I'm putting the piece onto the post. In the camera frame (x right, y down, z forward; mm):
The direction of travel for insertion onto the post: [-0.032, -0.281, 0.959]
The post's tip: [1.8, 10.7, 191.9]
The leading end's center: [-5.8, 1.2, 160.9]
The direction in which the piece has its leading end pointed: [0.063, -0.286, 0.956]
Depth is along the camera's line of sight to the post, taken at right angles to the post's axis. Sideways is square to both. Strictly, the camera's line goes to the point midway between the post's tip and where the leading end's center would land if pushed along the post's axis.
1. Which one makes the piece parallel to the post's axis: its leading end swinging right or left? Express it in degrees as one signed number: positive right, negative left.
-5
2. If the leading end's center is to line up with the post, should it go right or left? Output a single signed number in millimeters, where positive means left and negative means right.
-7.4
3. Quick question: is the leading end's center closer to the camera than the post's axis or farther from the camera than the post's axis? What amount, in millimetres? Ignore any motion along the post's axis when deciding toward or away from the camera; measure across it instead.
Closer, 18.3 mm
